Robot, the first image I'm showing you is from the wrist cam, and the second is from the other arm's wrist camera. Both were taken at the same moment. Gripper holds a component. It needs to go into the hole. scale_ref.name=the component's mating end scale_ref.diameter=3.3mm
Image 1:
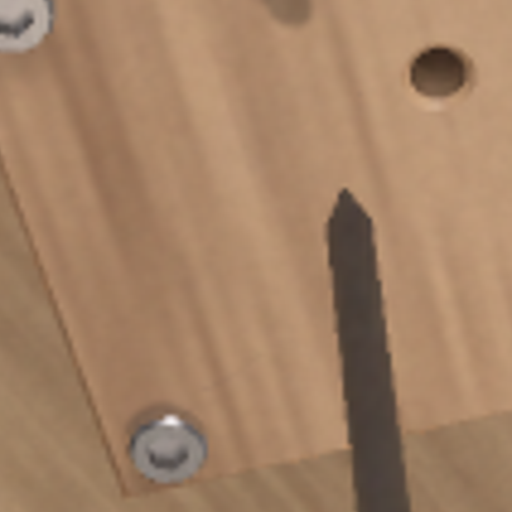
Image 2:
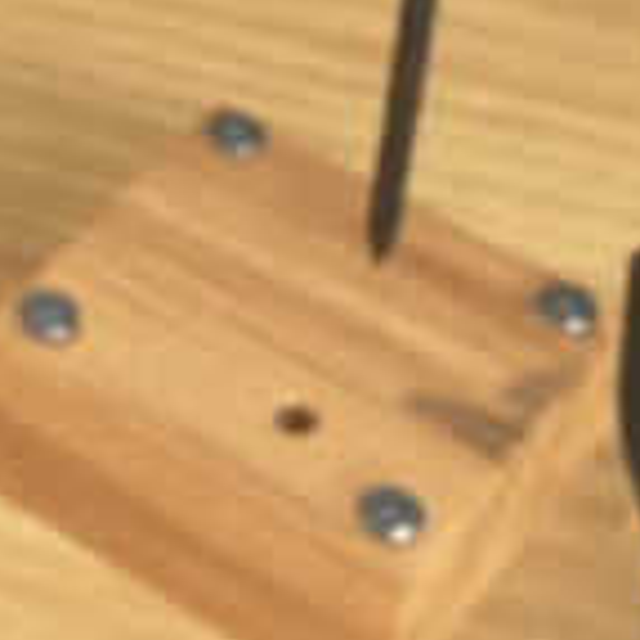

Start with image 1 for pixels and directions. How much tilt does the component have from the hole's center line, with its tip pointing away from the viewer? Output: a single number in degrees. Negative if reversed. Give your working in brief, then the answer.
Tip at (344, 190)
30 mm back along its center line: (375, 446)
If it were straight, that would be at (365, 438)
The difference has a component of 9.3 px away from the viewer
At about 13.05 px/mm, that's 9.3 / 13.05 = 0.7 mm
Its rear end leans asin(0.7 / 30) = 1° that way, so its tip points toward the viewer
So: -1
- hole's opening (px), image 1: (438, 78)
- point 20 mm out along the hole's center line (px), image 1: (459, 216)
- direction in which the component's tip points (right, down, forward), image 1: [-0.05, -0.64, 0.76]
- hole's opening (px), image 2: (295, 414)
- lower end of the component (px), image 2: (376, 266)
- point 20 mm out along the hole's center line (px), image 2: (321, 274)
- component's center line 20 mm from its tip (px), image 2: (401, 112)
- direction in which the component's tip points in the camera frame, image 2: [0.01, 0.68, 0.73]
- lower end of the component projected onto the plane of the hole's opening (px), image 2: (353, 380)
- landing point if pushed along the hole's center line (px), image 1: (335, 77)
